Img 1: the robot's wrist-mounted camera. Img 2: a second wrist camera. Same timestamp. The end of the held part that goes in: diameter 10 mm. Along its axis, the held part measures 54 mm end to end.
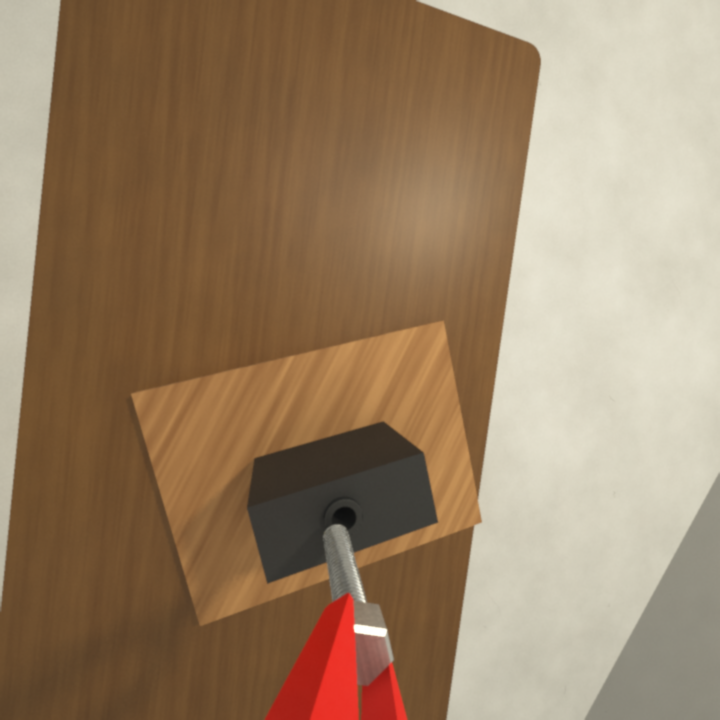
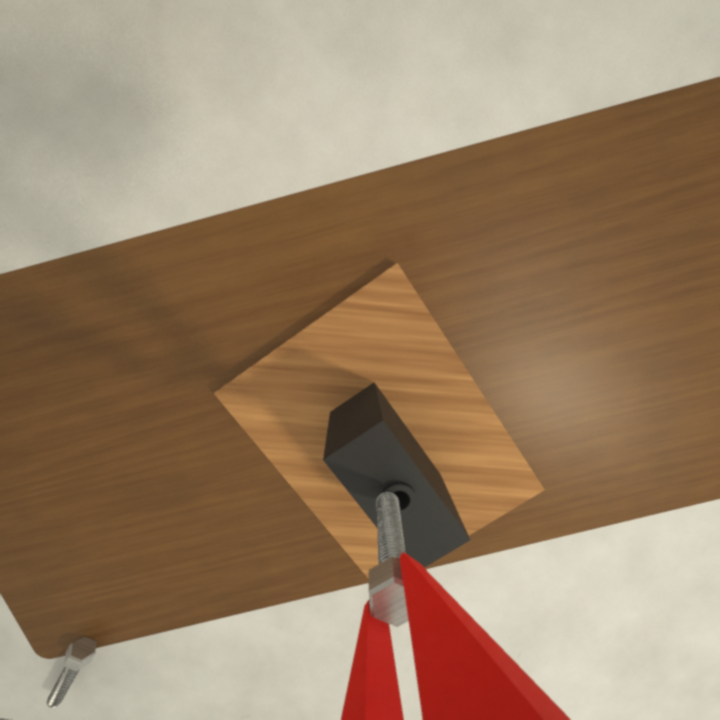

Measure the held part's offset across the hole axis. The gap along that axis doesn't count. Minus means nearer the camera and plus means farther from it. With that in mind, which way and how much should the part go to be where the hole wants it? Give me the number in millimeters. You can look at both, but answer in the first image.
-3.0 mm
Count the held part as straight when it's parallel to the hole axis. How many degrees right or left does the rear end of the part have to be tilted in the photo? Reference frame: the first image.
3° right.
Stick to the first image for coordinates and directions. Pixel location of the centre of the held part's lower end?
[335, 535]
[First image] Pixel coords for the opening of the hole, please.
[344, 518]
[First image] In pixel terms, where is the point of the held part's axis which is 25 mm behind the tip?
[344, 579]
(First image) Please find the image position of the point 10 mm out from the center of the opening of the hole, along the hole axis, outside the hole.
[349, 531]
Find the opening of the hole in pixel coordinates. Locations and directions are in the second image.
[399, 500]
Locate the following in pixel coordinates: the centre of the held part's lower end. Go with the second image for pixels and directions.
[387, 501]
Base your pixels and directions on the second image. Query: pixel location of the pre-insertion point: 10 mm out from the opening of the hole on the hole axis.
[402, 514]
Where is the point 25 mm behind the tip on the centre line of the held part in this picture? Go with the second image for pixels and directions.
[390, 539]
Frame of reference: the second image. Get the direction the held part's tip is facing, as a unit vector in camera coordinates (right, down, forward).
[0.03, -0.20, 0.98]
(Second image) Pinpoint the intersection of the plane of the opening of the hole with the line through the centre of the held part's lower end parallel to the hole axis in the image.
[386, 496]
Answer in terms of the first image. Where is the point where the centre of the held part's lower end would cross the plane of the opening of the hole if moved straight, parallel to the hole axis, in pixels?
[334, 530]
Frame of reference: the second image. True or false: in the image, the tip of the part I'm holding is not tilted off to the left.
True
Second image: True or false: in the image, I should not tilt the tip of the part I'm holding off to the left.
False
